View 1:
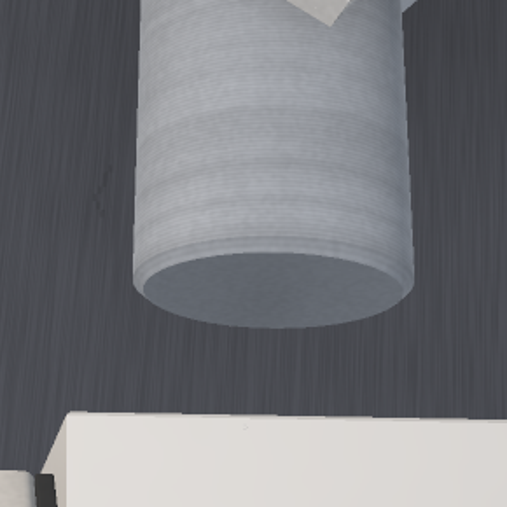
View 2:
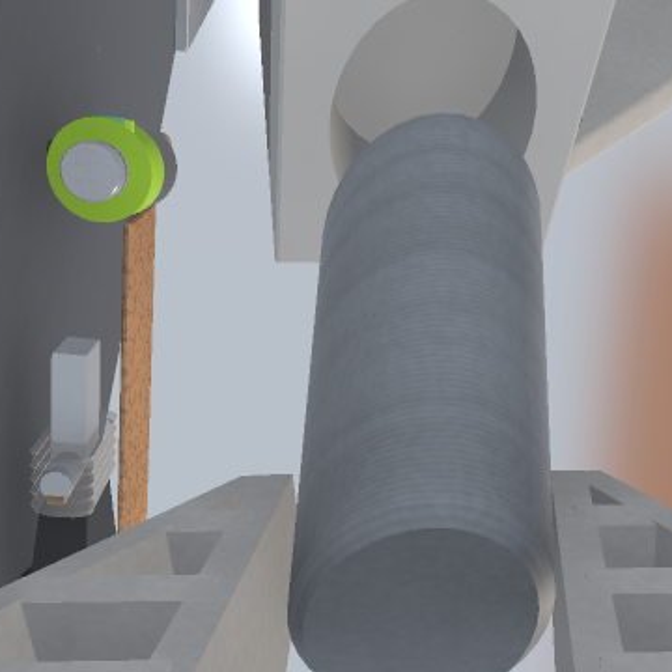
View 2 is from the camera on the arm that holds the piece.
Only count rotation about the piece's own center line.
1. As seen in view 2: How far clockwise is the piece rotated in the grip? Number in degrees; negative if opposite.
13
